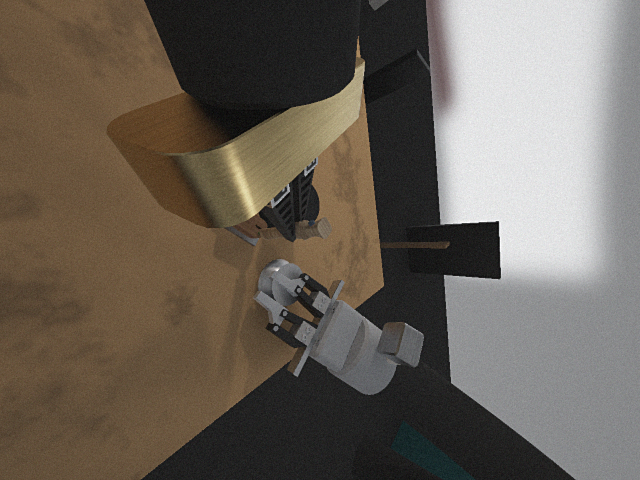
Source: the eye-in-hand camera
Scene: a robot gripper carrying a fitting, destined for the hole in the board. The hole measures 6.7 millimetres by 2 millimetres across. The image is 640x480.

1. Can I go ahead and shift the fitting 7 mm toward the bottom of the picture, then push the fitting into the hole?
Not yet. That move goes the wrong way. Twist the fitting 18° anticlockwise, as seen from its back end. Shift the fitting 7 mm toward the top of the picture. Then slide it straight in.
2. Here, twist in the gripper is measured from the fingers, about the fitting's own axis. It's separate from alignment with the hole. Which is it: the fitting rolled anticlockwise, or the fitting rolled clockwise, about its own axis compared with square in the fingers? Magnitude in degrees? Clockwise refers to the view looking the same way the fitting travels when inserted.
Unclear from this view: probably between 15° clockwise and 28° anticlockwise. I'd look again from closer, or from another side.
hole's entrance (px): (258, 227)
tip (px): (260, 234)
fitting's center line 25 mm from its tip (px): (276, 233)
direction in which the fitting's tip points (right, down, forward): [-0.74, 0.04, 0.67]
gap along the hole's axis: 1 mm
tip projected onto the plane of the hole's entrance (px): (259, 234)
